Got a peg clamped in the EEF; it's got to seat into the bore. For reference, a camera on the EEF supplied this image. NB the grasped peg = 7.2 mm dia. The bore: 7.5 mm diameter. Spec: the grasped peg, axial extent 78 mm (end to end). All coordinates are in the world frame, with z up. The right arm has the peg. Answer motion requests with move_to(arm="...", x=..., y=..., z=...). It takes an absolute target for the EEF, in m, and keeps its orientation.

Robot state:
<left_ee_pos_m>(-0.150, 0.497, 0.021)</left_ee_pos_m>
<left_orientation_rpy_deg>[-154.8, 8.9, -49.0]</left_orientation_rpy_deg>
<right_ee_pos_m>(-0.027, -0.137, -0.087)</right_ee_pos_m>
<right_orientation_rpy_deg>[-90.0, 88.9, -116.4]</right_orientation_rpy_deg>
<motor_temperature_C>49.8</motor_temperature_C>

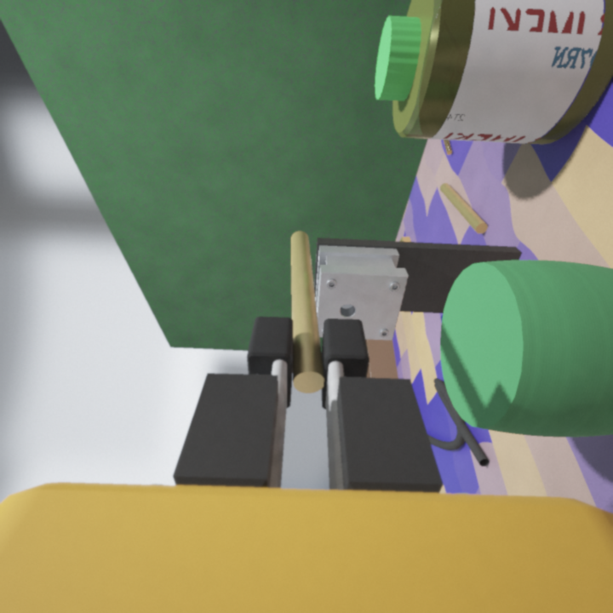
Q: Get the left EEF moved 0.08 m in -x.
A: move_to(arm="left", x=-0.230, y=0.497, z=0.021)
